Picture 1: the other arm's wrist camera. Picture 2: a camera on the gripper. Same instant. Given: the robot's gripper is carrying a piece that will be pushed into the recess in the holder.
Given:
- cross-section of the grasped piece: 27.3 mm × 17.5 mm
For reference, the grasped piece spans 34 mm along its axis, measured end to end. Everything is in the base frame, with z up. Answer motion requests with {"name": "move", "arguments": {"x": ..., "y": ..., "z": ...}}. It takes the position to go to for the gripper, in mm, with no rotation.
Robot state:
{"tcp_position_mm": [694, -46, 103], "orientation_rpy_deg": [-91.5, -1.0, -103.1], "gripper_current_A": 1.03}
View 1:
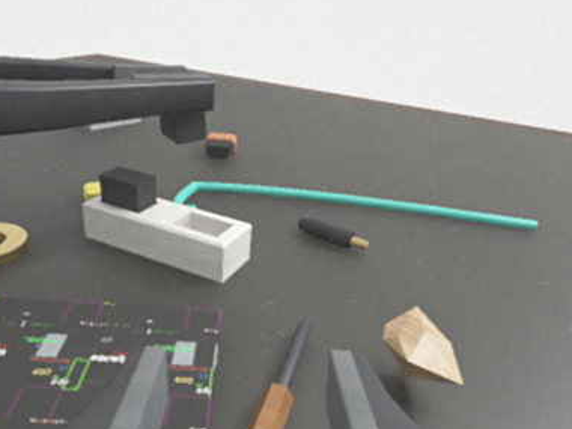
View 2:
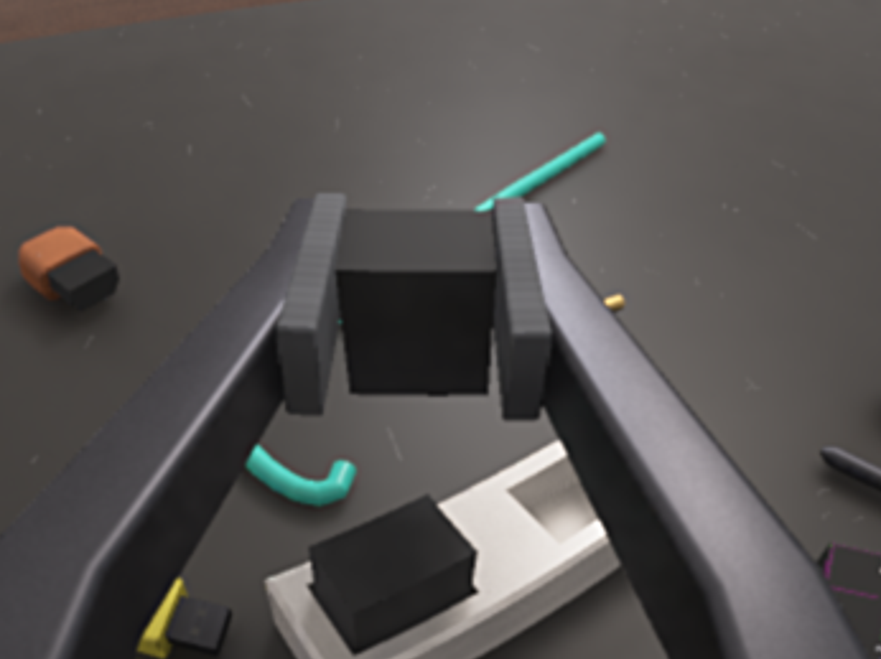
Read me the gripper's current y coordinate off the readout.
-46 mm
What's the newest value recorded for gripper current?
1.03 A
